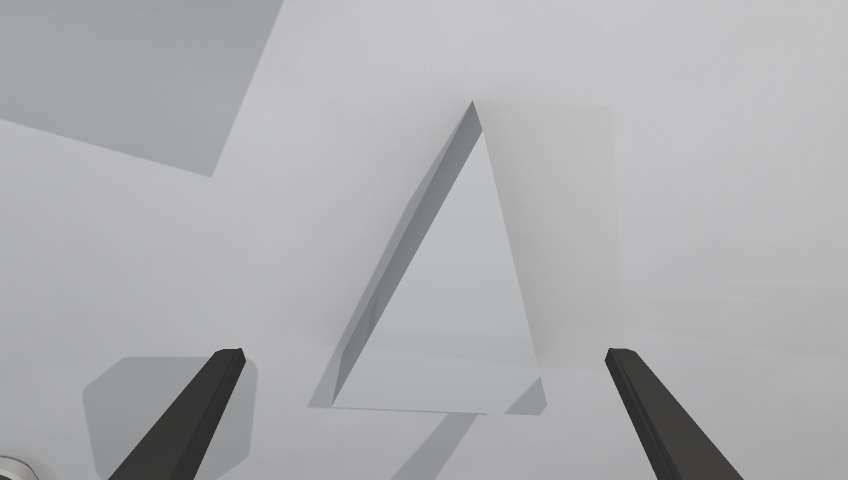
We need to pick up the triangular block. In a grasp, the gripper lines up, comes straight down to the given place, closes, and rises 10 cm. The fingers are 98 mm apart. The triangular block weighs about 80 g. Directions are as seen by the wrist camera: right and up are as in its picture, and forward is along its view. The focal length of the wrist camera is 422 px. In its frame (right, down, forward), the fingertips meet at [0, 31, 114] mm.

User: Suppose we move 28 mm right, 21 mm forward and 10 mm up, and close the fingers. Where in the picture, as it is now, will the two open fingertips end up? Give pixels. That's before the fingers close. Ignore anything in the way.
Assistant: [359, 303] and [665, 303]

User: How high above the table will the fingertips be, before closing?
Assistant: 10 mm

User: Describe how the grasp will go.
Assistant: It's held firmly, and lifts cleanly.

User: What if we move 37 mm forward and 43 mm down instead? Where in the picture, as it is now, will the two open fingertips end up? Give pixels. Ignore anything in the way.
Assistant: [288, 446] and [562, 446]
